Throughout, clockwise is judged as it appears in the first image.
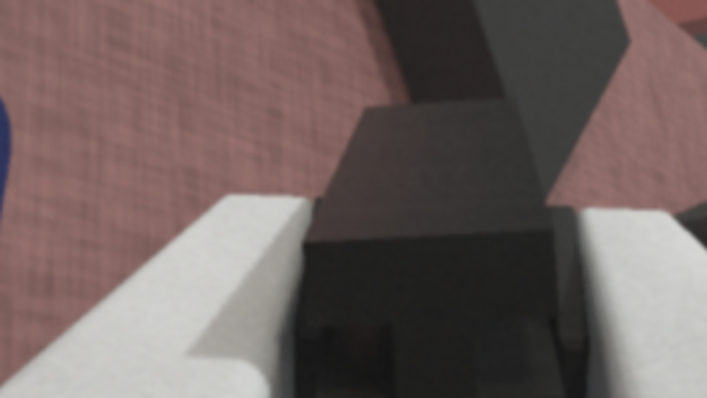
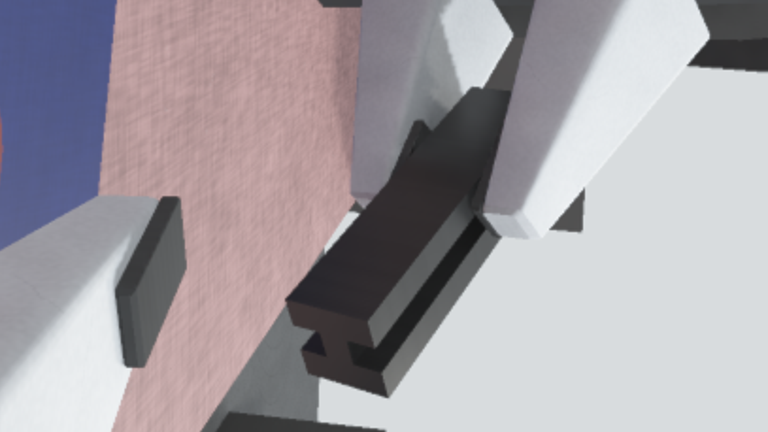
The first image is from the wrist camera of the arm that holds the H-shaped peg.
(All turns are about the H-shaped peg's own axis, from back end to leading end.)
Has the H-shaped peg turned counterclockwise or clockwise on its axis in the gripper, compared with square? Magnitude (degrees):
5.3° counterclockwise
